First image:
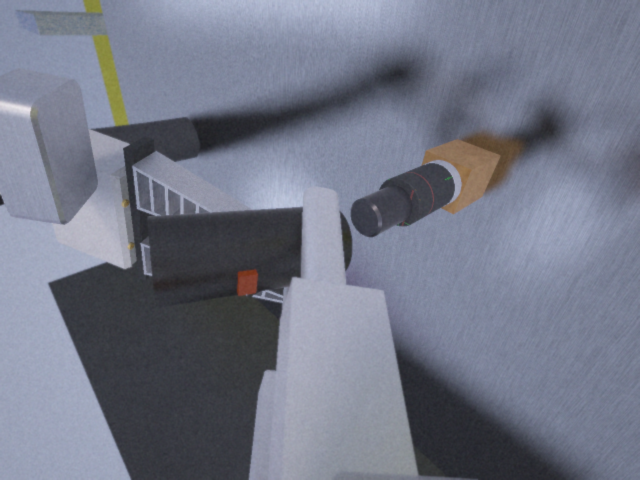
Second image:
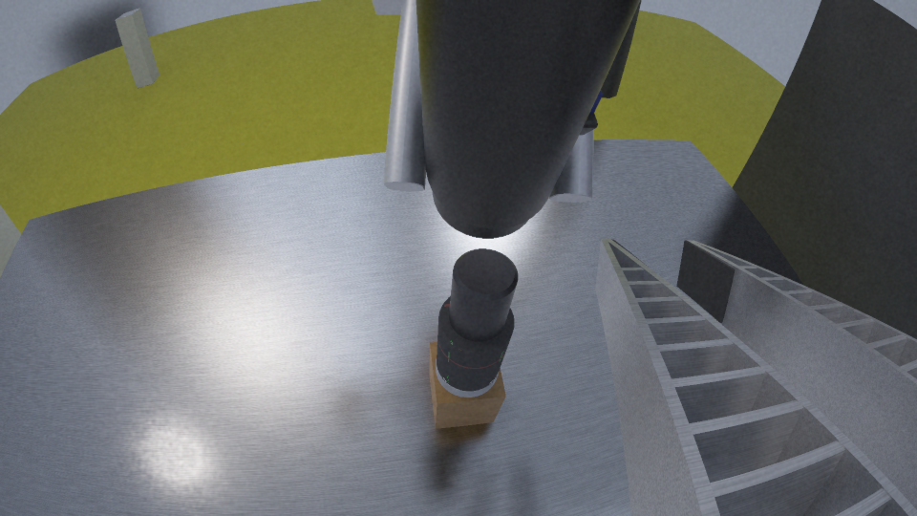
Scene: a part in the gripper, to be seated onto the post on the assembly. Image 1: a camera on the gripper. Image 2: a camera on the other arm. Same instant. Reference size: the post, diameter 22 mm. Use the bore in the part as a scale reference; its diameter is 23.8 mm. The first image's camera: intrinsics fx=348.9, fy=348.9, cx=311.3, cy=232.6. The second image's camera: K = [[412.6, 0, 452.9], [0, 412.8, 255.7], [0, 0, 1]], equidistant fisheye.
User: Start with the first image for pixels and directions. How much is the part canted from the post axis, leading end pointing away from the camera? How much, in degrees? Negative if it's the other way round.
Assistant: -10
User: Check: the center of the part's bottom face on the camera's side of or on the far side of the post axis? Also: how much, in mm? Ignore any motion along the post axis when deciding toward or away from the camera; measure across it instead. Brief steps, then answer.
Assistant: The first image: leading end at (336, 241), post at (363, 219)
The second image: leading end at (485, 190), post at (486, 270)
Let g be the gap along the axis, d the offset away from the first image's camera, and s the offset downward in the first image
s ≈ 3.8 mm
In the first image it looks 16.0 mm out along the axis: 0.71 g + 0.7 d - 0.01 s = 16.0
In the second image it looks -4.5 mm across the axis (right is positive): 0.93 d + 0.38 s = -4.5
Solving: g = 28.9 mm, d = -6.4 mm
So: Camera's side, 6.4 mm
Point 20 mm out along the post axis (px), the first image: (337, 231)
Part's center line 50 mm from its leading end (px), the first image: (229, 252)
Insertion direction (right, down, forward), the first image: [0.74, -0.34, 0.59]
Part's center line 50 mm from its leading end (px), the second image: (509, 64)
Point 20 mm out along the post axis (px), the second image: (494, 228)
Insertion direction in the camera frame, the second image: [-0.06, 0.64, 0.76]
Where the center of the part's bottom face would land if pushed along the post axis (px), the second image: (475, 254)
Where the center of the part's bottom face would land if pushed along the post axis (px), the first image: (374, 221)
